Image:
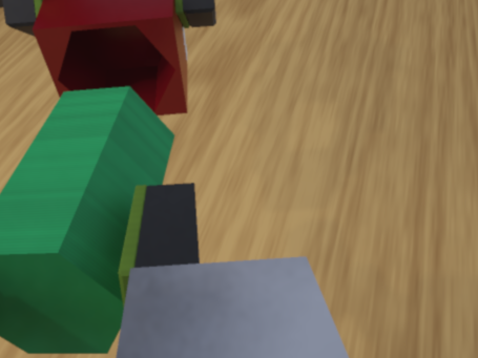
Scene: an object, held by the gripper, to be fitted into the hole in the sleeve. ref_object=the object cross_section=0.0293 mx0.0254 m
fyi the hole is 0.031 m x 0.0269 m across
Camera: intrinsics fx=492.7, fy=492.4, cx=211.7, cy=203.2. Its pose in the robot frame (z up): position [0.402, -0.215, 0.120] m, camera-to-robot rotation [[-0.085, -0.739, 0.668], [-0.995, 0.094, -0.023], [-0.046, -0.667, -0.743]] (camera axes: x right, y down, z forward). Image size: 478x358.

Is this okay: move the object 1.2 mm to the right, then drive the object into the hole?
No. That move goes the wrong way. Swing the object's back end 8.9° to the right and 7.0° away from the viewer, pivoting on its leading end. Roll it 3.2° clockwise, as seen from its back end. Shift the object 1.2 mm to the left. Then slide it straight in.
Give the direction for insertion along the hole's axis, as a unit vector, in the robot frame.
[1.00, -0.05, 0.05]
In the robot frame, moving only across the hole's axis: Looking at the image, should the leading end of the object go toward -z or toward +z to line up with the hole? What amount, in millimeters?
-z, 0.1 mm
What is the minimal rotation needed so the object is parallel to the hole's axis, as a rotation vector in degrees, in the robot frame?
[-1, -9, 6]
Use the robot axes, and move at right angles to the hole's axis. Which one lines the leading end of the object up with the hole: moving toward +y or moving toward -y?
+y
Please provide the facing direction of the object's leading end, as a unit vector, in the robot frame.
[0.98, -0.16, -0.11]
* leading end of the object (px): (112, 139)
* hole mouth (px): (116, 74)
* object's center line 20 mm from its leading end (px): (88, 196)
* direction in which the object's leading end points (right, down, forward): [0.09, -0.66, 0.74]
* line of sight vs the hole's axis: 36.9°
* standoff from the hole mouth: 24.3 mm
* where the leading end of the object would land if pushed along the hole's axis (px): (121, 74)
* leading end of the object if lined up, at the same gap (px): (106, 139)
